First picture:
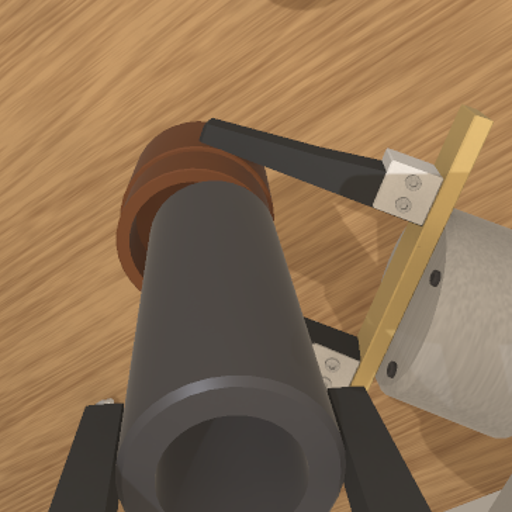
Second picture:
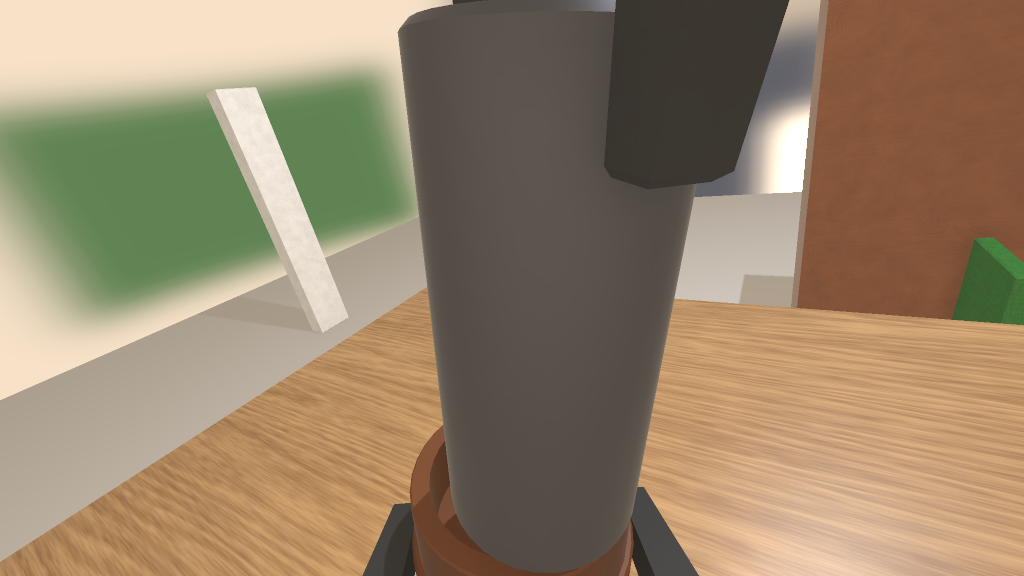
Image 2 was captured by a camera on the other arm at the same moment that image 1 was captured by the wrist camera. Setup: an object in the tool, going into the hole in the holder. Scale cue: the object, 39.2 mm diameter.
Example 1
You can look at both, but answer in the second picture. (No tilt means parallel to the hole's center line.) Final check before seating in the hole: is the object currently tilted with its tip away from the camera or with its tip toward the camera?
It is tilted with its tip 3° away from the camera.

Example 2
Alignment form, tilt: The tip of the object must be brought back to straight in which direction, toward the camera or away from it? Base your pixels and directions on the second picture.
The tip must be brought back 3° toward the camera.

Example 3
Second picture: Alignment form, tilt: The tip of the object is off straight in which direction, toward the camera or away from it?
The tip is off straight by 3° away from the camera.

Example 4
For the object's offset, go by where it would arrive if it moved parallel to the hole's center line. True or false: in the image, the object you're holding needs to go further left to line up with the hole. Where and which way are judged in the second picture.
True

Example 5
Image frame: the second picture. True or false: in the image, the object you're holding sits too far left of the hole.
False

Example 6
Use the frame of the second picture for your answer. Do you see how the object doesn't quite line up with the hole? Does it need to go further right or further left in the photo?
It needs to go further left.

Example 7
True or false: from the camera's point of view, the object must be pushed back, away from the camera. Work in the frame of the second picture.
True

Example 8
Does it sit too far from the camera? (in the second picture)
No.

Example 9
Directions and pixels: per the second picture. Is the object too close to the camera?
Yes.
